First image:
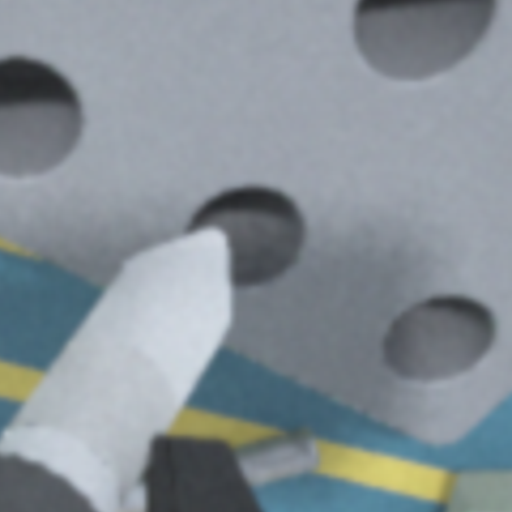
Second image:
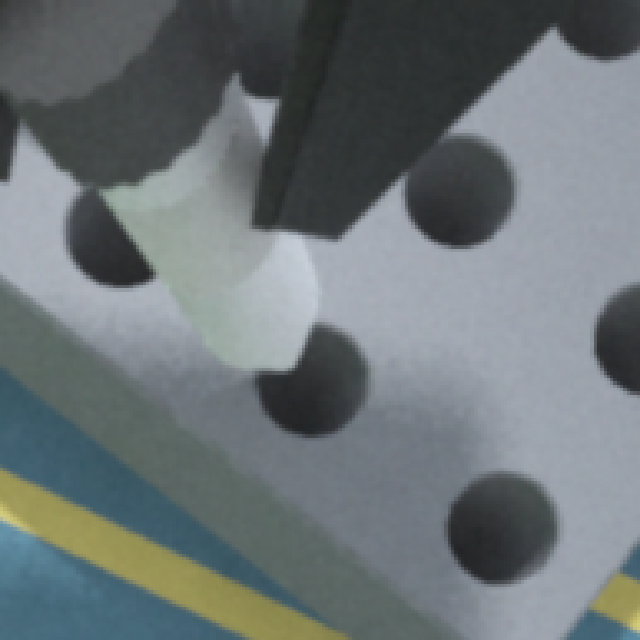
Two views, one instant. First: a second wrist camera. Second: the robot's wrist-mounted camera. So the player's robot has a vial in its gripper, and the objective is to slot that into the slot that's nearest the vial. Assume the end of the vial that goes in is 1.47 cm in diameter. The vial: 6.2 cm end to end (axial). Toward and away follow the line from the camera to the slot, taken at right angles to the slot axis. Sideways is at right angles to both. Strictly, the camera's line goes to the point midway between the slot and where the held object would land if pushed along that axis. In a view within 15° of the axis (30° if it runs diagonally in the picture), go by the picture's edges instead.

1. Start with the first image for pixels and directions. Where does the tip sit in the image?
[213, 240]
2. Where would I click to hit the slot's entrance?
[244, 241]
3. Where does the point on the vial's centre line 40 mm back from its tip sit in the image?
[80, 443]
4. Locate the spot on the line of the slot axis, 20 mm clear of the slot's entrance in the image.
[262, 335]
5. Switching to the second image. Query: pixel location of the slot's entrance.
[312, 380]
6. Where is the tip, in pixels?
[285, 357]
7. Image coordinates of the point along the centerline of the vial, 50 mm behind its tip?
[142, 91]
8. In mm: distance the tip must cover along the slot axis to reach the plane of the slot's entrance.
2.1 mm
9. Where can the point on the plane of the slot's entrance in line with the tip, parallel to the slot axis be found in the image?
[282, 365]
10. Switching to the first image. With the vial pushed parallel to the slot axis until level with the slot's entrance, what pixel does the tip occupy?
[212, 231]
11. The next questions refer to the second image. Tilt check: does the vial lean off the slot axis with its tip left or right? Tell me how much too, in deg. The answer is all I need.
right, 24 deg
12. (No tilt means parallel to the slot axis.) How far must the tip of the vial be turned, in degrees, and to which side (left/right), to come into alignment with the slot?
24 degrees, left
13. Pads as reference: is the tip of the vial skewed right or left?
right
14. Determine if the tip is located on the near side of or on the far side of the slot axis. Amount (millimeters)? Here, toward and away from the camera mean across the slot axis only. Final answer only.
far side, 0.1 mm
